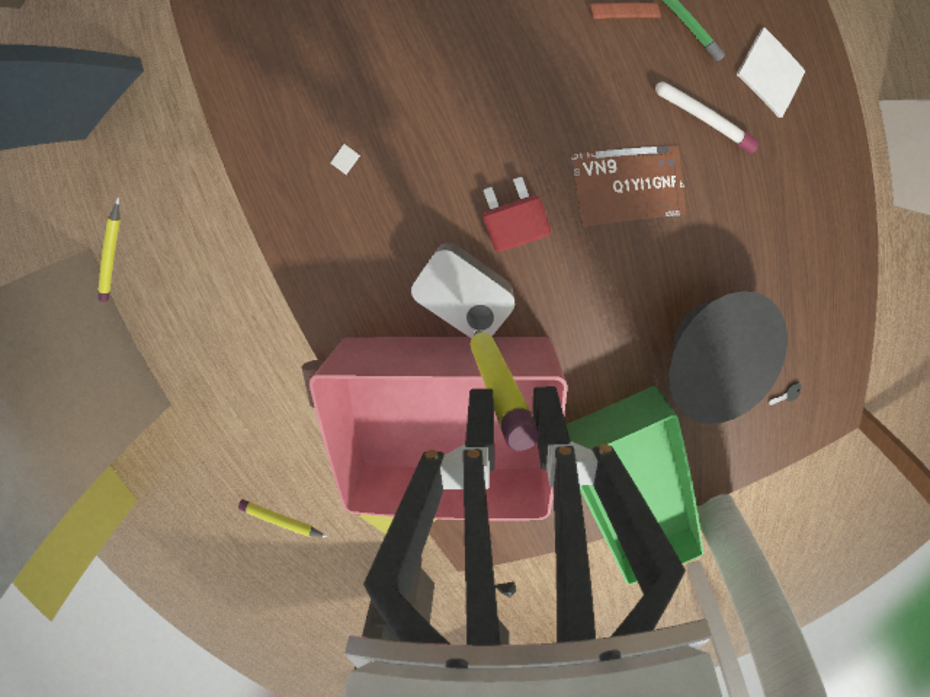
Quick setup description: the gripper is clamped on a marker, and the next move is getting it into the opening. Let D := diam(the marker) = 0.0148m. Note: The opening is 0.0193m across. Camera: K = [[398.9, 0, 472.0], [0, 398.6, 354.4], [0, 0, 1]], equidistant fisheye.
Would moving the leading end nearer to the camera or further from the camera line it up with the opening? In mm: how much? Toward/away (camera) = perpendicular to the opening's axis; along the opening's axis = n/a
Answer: Nearer, 4 mm
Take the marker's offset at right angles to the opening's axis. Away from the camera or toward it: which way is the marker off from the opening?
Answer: away
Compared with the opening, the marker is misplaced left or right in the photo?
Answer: Left
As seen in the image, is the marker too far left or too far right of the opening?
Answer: Too far left
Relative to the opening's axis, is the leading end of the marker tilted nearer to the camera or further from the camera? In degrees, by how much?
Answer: Further, 1°
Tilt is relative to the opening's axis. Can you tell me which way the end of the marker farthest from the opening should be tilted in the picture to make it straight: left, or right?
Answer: Left
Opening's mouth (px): [480, 317]
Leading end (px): [476, 330]
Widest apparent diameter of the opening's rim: 28 px
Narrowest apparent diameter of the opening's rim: 26 px
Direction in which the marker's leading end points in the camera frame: [-0.15, -0.42, 0.89]
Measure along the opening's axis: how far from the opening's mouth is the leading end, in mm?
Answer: Hard to tell at this size: about 7 to 36 mm. A closer look would settle it.
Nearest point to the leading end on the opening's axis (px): [479, 325]
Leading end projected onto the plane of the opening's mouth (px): [477, 322]
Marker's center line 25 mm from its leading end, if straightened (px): [475, 345]
